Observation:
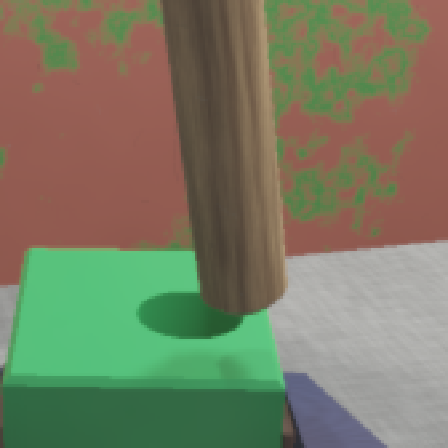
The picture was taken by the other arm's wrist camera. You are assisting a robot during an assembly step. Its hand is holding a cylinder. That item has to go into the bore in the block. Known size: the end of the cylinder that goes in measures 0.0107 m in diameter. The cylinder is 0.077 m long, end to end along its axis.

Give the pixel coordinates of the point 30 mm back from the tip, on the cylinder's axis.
[219, 69]
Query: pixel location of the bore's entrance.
[189, 314]
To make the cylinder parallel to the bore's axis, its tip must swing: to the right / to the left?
left
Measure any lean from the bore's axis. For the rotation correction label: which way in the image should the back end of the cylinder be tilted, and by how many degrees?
Right, 9°
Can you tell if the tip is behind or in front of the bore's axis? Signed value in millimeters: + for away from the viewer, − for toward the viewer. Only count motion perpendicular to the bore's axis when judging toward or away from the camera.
-7.8
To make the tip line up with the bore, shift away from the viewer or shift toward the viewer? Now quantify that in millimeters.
away, 7.8 mm
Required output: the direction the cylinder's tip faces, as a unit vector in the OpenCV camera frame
[0.15, 0.81, 0.57]
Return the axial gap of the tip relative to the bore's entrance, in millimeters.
6.5 mm
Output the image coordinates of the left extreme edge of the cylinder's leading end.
[214, 300]
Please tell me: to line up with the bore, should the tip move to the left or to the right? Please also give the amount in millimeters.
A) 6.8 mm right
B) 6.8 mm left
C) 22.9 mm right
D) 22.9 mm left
B
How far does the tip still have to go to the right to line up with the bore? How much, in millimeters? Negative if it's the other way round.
-6.8
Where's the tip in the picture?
[244, 298]
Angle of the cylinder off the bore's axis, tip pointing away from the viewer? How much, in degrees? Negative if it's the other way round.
9
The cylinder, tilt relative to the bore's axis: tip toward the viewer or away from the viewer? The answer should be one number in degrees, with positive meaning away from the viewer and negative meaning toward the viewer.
9
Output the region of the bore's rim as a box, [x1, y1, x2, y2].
[136, 291, 243, 339]
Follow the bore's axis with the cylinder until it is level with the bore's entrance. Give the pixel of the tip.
[241, 345]
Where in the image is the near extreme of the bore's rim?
[187, 338]
